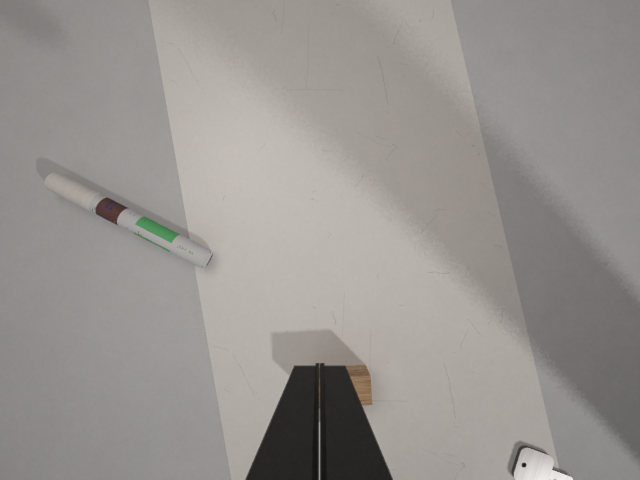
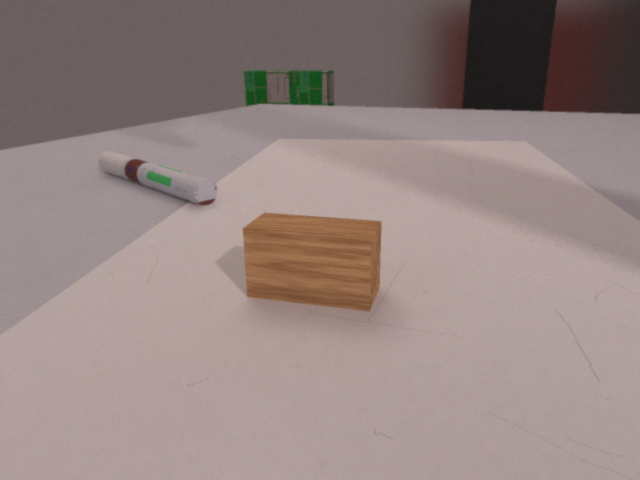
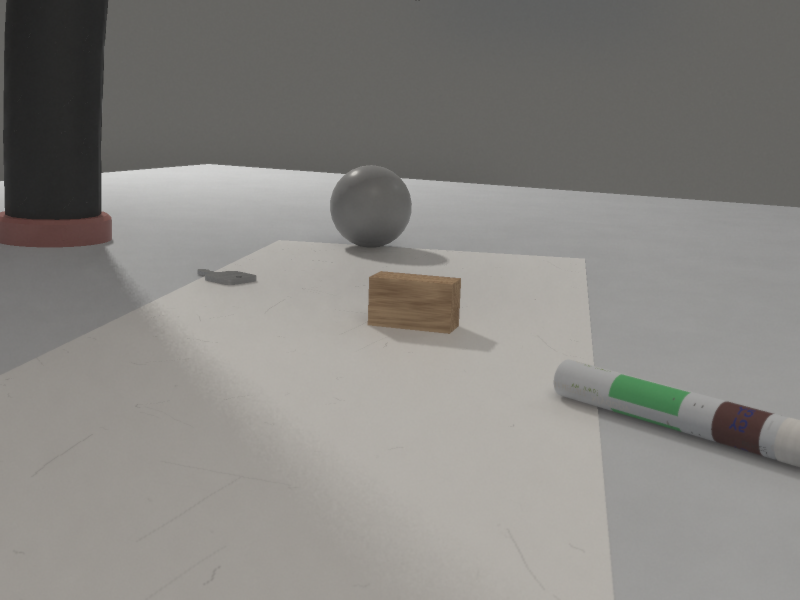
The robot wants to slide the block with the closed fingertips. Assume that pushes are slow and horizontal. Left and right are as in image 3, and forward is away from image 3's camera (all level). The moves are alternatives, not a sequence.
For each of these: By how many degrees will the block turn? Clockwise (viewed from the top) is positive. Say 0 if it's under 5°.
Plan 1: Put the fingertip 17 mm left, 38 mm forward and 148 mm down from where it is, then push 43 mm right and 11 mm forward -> -15
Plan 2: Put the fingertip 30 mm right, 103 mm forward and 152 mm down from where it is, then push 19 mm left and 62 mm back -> 49
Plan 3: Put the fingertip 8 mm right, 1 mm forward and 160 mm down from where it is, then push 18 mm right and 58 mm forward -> -57
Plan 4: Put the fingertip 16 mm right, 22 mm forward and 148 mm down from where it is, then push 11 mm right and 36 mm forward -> -46
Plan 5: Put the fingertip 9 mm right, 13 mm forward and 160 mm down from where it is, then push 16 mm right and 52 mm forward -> -64
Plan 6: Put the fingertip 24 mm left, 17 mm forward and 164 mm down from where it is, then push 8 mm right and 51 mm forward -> 52
